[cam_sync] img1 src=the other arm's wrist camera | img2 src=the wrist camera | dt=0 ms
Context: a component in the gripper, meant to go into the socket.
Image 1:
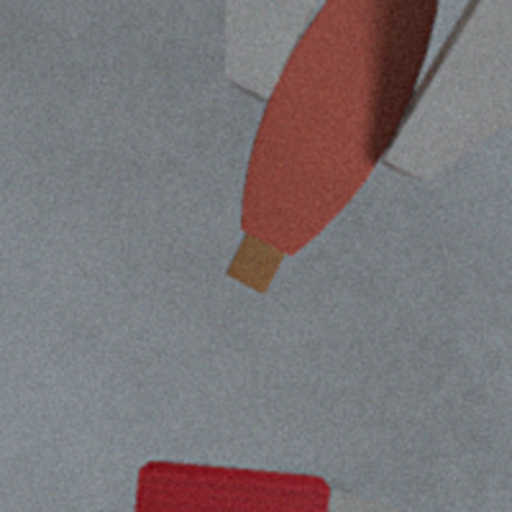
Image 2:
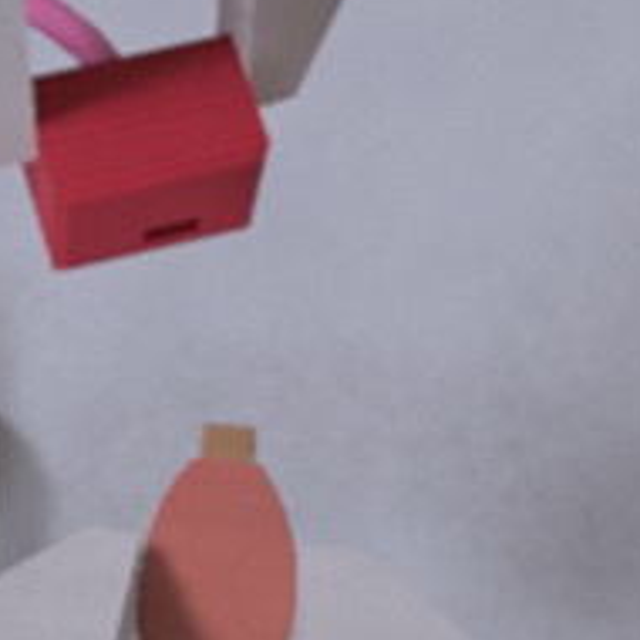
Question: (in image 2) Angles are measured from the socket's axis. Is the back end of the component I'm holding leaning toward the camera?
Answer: Yes.
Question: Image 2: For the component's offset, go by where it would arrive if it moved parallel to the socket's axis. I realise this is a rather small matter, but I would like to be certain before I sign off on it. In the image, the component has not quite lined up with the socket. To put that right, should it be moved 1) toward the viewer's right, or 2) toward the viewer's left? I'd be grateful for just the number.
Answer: 1
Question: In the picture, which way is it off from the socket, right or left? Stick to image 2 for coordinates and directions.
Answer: left
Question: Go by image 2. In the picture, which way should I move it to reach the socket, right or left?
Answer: right
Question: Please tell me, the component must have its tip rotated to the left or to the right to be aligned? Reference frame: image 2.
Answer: To the left.
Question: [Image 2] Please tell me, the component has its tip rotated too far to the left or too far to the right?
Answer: Too far to the right.
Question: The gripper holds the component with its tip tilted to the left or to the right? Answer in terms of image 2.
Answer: The tip is tilted to the right.
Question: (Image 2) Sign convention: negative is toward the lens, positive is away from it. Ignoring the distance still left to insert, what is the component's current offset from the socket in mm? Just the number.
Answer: 2
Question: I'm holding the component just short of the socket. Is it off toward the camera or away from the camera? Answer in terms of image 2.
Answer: It's off away from the camera.
